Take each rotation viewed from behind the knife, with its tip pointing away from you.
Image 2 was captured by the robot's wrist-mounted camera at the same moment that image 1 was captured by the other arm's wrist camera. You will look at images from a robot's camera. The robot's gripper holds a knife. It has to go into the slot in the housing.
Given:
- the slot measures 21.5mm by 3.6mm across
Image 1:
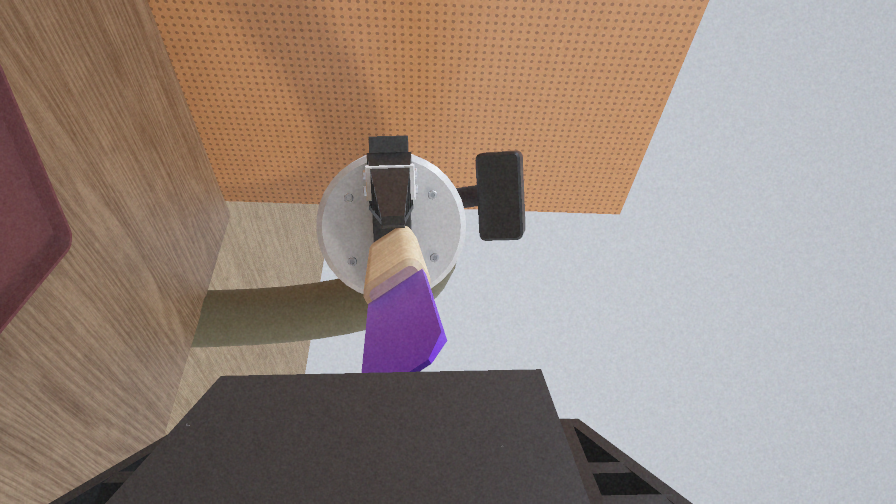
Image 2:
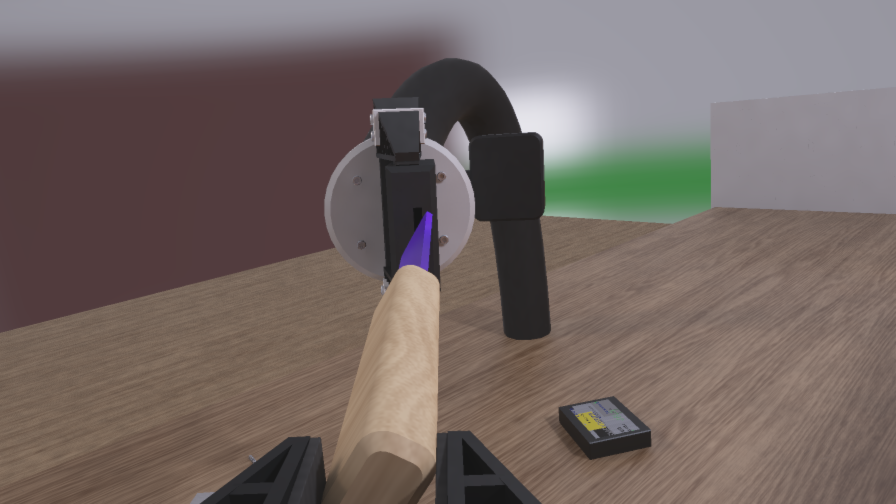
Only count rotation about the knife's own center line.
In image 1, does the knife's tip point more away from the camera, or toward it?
Toward
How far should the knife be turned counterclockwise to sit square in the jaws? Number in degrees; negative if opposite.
31
